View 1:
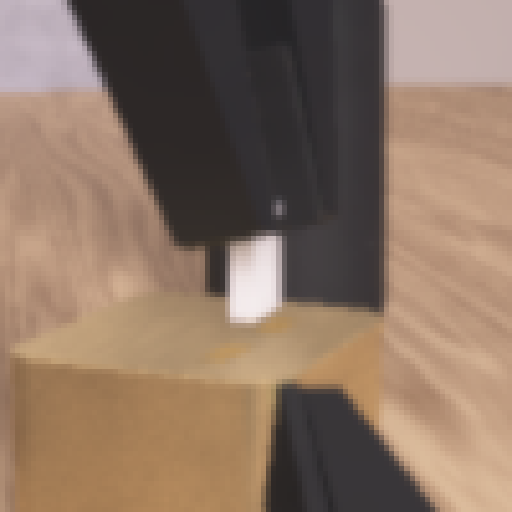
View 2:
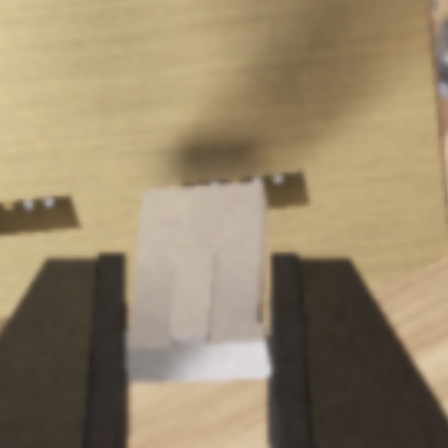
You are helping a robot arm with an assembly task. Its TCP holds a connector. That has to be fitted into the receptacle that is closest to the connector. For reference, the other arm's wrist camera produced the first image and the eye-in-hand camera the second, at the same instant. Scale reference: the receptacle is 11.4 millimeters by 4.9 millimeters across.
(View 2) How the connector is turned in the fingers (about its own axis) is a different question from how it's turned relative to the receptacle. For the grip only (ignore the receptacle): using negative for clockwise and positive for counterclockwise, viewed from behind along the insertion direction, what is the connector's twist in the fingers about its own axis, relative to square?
9°
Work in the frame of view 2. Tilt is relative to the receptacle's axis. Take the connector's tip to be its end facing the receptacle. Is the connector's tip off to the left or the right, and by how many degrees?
The right, 2°
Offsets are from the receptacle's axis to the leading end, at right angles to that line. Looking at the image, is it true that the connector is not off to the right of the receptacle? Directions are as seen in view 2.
Yes
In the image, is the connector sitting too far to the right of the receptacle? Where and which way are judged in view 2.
No
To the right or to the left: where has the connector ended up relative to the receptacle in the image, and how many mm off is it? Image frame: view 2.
To the left, 3.7 mm
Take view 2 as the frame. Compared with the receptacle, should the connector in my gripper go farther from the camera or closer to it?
It should go farther from the camera.
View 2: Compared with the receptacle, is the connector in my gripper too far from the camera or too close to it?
It's too close to the camera.
